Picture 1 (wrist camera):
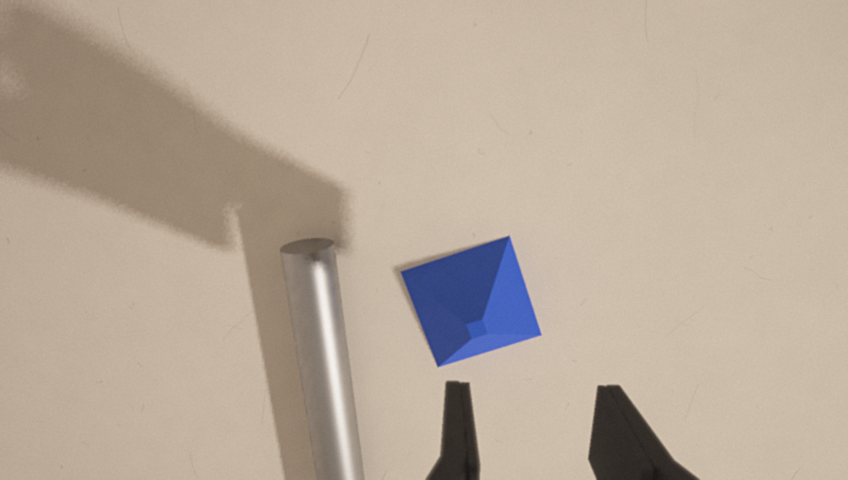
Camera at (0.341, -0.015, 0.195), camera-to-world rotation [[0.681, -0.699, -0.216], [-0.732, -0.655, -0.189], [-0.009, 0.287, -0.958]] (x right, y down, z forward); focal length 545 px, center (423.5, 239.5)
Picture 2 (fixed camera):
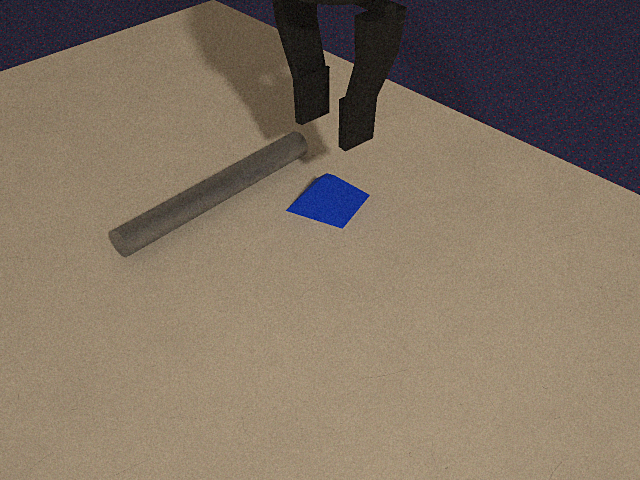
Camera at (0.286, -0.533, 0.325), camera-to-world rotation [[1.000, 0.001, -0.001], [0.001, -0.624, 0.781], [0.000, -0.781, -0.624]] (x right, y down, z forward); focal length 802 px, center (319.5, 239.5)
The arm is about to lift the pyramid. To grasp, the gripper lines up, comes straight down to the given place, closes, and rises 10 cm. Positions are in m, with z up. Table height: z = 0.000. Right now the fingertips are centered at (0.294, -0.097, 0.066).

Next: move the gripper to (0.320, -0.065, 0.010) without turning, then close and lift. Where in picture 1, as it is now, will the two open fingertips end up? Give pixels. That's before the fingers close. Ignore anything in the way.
(442, 221) and (540, 224)

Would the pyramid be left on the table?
Yes

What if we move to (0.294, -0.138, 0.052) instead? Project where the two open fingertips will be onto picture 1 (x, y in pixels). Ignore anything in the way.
(557, 469) and (666, 472)

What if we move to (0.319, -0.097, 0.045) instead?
(522, 325) and (636, 328)

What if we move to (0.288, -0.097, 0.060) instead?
(452, 420) and (571, 423)

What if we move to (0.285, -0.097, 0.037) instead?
(442, 383) and (546, 386)

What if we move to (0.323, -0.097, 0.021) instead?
(517, 287) and (617, 289)

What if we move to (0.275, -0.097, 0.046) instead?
(422, 420) and (529, 422)

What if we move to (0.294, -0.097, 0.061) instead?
(466, 410) and (587, 413)

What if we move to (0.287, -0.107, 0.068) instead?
(476, 459) and (599, 462)
